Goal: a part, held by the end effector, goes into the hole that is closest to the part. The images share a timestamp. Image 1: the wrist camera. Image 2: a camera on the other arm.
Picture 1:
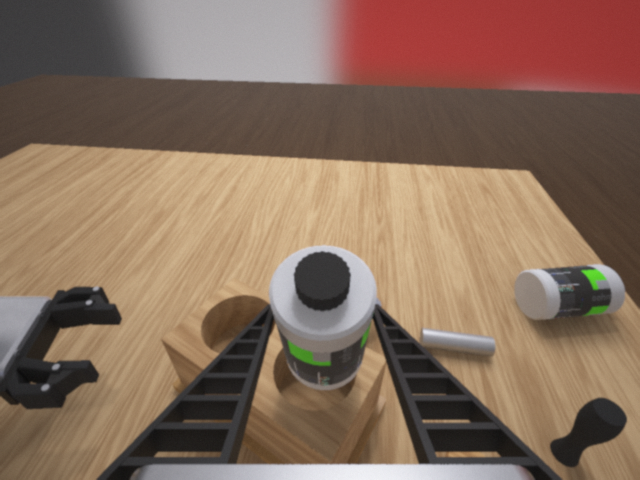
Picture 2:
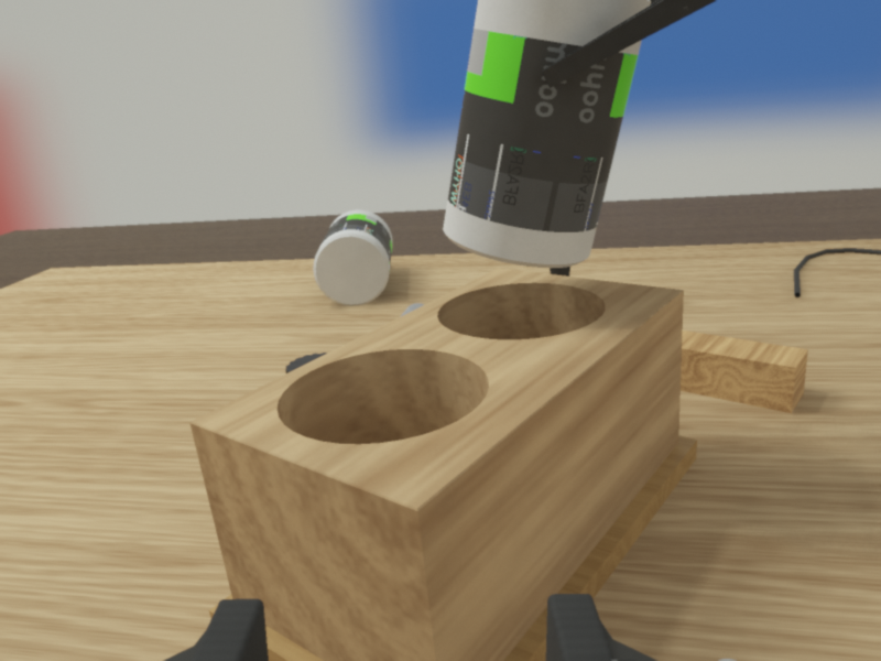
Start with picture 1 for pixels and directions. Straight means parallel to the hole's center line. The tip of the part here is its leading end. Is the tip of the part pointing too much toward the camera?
No

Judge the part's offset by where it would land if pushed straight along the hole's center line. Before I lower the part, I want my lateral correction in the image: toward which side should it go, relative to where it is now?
The left.

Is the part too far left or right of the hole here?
right
